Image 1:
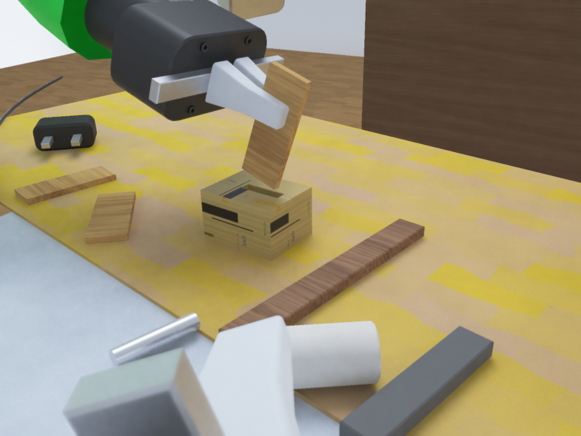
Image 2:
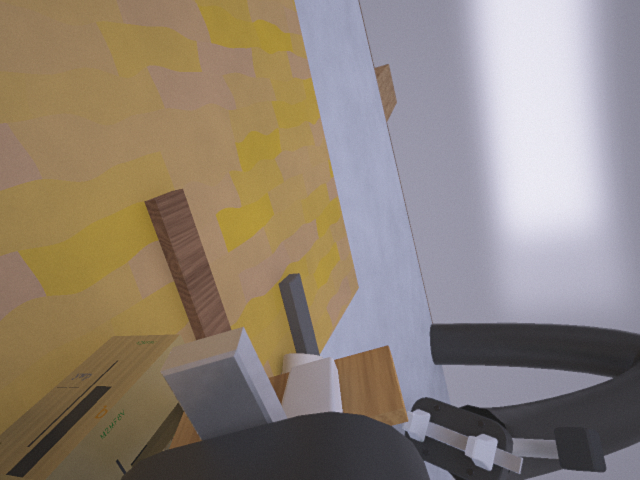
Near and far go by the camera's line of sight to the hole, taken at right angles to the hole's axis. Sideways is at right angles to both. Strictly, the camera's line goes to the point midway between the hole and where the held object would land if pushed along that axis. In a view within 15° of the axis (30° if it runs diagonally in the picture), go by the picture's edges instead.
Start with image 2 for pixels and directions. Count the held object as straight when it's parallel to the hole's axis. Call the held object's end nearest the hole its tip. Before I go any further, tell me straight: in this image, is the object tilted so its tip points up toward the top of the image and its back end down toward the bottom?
No
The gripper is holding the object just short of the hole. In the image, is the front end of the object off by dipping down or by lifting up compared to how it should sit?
down
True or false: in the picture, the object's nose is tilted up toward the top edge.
False
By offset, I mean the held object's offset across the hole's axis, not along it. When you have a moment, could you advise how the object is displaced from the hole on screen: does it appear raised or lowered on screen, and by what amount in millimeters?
Lowered, 1 mm
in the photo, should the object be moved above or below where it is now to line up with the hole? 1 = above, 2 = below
1
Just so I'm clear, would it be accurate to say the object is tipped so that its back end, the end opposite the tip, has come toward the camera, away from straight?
No
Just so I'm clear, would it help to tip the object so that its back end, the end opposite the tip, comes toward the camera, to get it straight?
Yes
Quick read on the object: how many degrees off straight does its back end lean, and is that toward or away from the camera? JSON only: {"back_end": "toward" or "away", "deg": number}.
{"back_end": "away", "deg": 9}
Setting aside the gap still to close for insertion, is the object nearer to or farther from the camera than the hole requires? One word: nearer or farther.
nearer
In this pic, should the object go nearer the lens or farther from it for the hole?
Farther
